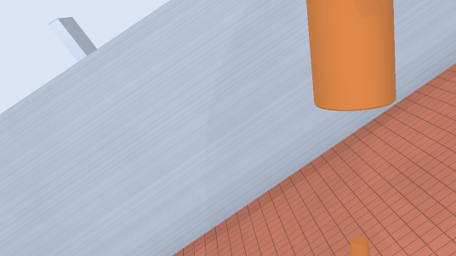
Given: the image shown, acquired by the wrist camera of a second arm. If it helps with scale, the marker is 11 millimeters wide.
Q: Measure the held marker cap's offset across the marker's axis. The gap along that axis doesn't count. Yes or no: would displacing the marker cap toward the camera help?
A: Yes
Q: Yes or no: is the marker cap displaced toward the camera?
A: No
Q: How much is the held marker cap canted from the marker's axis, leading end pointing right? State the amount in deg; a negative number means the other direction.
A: 2
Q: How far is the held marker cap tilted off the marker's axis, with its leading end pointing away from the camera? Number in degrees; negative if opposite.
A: -6
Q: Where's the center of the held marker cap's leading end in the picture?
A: [355, 102]
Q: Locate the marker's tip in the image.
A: [359, 240]
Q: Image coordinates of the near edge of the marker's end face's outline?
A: [359, 244]
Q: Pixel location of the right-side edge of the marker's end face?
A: [368, 240]
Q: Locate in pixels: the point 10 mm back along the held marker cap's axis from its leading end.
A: [352, 44]
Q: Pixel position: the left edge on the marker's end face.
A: [350, 240]
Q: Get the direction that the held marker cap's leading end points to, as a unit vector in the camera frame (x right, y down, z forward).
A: [0.05, 0.92, 0.39]
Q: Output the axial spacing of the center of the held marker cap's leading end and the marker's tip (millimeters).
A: 24.5
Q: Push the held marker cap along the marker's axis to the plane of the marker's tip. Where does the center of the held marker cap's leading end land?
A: [356, 221]
